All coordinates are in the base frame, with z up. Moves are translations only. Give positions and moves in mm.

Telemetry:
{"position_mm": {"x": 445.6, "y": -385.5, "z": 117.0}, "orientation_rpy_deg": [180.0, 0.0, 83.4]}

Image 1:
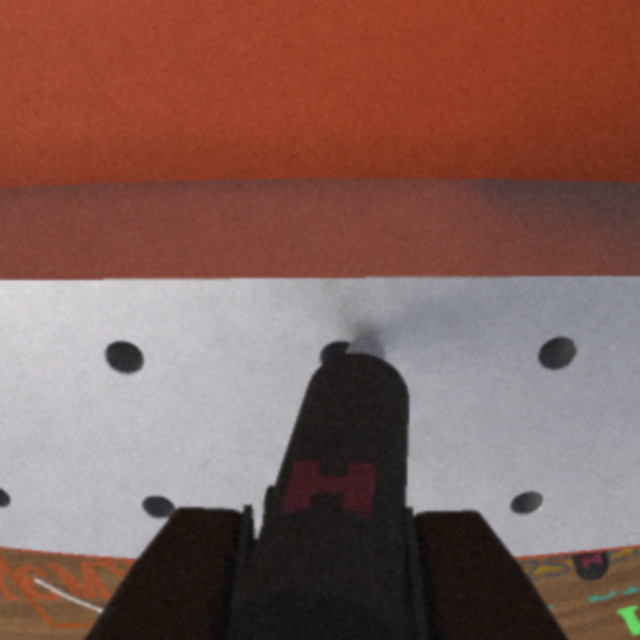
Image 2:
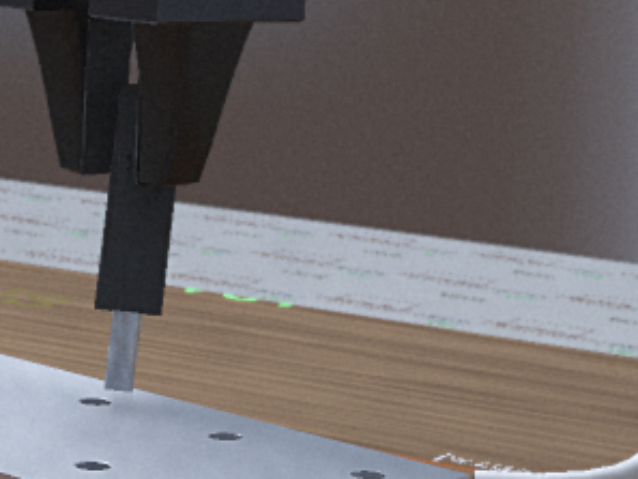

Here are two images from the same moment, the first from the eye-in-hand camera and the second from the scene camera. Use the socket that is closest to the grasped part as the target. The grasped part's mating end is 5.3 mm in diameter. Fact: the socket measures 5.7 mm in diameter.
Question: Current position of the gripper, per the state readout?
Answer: {"x": 445.6, "y": -385.5, "z": 117.0}
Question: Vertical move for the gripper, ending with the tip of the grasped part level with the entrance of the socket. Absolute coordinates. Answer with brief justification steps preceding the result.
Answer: Now at {"x": 445.6, "y": -385.5, "z": 117.0}
Move by {"x": 0.0, "y": 0.0, "z": -2.2}
x: 445.6 + 0.0 = 445.6
y: -385.5 + 0.0 = -385.5
z: 117.0 - 2.2 = 114.8
Final answer: {"x": 445.6, "y": -385.5, "z": 114.8}
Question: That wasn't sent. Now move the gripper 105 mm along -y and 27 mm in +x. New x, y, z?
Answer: {"x": 472.6, "y": -490.5, "z": 117.0}
